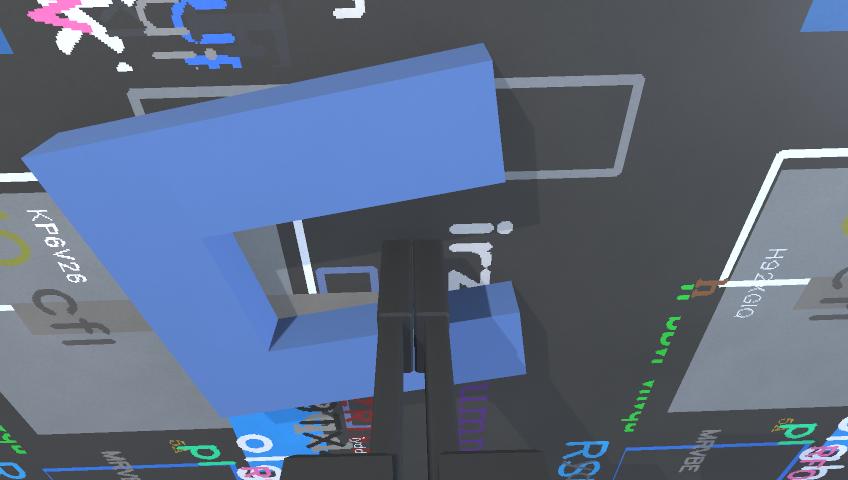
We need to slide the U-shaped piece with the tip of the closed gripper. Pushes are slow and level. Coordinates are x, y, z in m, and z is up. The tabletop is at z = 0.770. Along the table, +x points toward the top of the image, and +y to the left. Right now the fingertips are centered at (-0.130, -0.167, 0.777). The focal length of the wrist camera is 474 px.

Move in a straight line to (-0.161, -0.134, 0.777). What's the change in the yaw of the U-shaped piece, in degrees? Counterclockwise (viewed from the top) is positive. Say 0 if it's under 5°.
-22

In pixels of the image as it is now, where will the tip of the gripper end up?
(294, 355)

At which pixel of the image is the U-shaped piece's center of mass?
(302, 273)

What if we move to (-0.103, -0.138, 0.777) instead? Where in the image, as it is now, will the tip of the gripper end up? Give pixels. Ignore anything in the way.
(268, 167)

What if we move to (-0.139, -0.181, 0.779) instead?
(465, 298)
